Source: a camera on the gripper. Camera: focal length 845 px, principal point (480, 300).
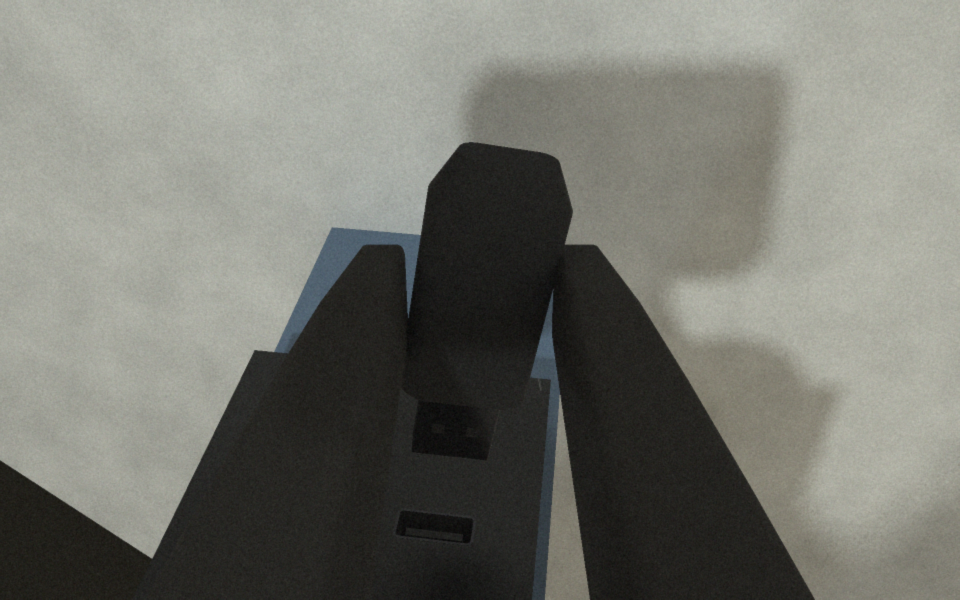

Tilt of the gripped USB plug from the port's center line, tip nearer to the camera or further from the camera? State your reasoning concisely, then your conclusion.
If it were straight, the gripped USB plug would be seen about 41° from end-on
It's seen about 47° from end-on
Its back end leans 47 - 41 = 6° further from the camera, so its tip points nearer to the camera
Final answer: nearer

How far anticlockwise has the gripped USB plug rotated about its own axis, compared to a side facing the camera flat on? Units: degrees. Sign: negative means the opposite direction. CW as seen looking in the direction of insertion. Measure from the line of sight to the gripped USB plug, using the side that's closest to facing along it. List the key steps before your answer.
Across its tip, its midline runs from (411, 443) to (487, 451)
Square to the camera, that would run from (412, 439) to (487, 455)
So it's rolled about 8° anticlockwise
Final answer: 8

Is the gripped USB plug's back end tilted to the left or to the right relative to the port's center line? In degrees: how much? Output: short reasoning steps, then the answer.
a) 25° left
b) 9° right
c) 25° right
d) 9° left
Tip at (449, 447)
50 mm back along its center line: (509, 157)
If it were straight, that would be at (447, 169)
The difference has a component of 63.8 px to the right
At about 8.18 px/mm, that's 63.8 / 8.18 = 7.8 mm
Its back end leans asin(7.8 / 50) = 9° that way, so its tip points to the left
Final answer: b

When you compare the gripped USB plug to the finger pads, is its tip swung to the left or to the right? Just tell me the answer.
left

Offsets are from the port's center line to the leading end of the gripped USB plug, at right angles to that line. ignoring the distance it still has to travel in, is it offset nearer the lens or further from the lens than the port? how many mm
further from the lens, 3.0 mm

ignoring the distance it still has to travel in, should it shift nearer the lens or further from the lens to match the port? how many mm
nearer the lens, 3.0 mm

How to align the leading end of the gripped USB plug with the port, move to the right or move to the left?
left

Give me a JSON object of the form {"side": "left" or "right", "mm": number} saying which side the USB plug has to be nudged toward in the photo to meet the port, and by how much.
{"side": "left", "mm": 2.7}

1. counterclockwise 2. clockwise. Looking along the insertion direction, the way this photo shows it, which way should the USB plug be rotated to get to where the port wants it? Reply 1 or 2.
2
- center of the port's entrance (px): (434, 526)
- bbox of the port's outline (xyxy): [394, 510, 474, 544]
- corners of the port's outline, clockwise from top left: (400, 510), (474, 518), (470, 544), (394, 535)
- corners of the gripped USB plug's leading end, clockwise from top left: (412, 433), (487, 441), (487, 461), (411, 453)
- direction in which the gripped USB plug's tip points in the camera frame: [-0.17, 0.82, 0.55]
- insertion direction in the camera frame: [-0.02, 0.77, 0.63]
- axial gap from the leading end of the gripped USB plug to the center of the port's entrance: 16.3 mm
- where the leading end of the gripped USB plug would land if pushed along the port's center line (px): (450, 511)
